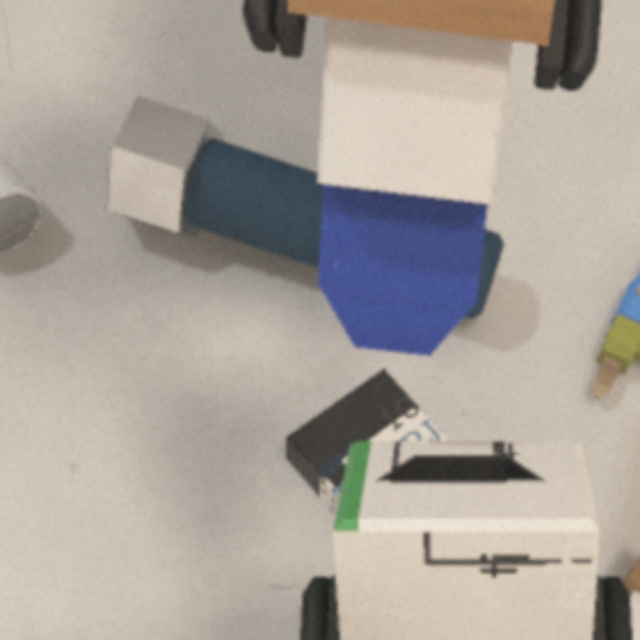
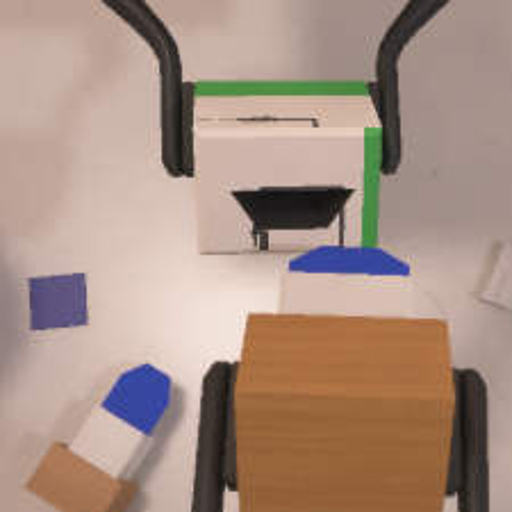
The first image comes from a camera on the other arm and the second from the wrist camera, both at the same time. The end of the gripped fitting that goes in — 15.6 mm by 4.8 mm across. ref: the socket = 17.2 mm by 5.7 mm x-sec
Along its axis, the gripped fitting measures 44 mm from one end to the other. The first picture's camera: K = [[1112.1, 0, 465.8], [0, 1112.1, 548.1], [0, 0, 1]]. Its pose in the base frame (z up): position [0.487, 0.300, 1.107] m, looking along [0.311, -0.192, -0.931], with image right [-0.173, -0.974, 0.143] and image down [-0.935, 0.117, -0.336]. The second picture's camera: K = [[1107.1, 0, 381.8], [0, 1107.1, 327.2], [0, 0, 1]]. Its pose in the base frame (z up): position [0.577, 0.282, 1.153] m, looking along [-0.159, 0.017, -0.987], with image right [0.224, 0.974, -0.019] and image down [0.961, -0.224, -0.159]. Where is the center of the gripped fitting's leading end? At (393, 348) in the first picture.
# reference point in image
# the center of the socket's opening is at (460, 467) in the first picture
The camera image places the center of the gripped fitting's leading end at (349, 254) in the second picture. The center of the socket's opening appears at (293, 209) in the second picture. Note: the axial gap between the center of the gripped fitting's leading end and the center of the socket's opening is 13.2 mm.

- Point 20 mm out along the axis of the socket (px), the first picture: (460, 286)
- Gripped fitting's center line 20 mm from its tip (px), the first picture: (411, 143)
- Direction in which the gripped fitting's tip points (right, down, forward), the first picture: [-0.12, 0.89, 0.43]
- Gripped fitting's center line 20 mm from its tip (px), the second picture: (346, 339)
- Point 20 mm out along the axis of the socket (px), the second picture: (302, 271)
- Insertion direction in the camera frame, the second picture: [-0.13, -0.49, 0.86]
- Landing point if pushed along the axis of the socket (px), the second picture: (340, 215)
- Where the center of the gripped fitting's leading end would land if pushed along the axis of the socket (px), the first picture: (397, 463)
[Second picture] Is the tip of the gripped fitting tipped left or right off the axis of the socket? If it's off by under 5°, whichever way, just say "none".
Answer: Right
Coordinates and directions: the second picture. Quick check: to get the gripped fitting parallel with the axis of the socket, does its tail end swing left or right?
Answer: Right
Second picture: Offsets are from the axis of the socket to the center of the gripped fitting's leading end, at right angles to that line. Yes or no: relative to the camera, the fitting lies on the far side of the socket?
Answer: Yes
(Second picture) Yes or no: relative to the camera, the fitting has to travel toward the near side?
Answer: Yes
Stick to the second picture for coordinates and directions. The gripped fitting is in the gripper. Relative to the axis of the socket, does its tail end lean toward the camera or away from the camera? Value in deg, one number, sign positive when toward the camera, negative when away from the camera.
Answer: -4
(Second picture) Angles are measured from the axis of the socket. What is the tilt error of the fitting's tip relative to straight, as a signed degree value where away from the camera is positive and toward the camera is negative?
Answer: -4°
